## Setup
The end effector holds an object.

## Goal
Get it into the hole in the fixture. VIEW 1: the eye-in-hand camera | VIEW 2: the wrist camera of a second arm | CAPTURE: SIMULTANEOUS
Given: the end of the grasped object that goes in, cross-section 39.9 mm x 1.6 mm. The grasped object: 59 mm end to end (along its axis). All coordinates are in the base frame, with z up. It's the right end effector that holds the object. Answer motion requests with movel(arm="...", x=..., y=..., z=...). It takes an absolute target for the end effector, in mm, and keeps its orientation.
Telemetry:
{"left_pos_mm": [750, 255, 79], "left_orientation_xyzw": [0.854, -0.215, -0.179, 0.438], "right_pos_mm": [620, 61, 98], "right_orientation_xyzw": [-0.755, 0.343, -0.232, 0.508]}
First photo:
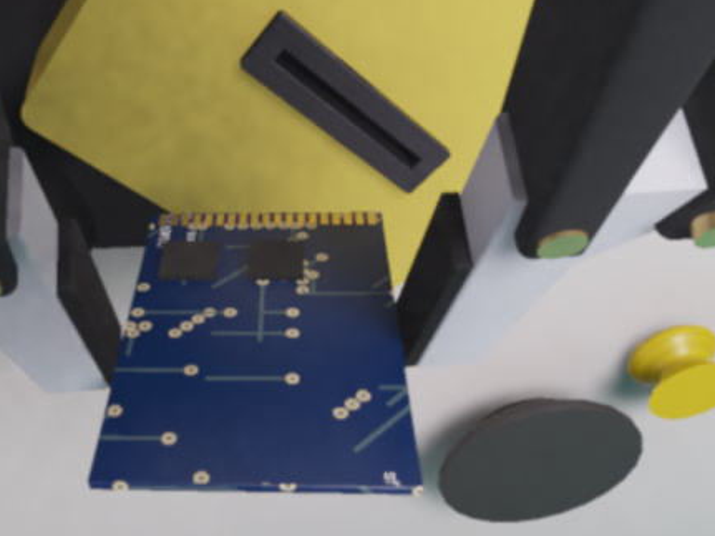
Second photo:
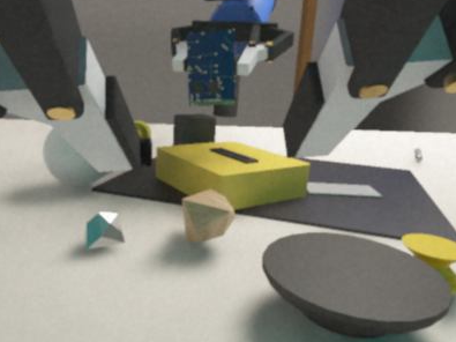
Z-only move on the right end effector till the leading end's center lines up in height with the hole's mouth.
movel(arm="right", x=620, y=61, z=59)
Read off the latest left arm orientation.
[0.854, -0.215, -0.179, 0.438]
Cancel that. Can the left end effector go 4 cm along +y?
movel(arm="left", x=750, y=295, z=79)
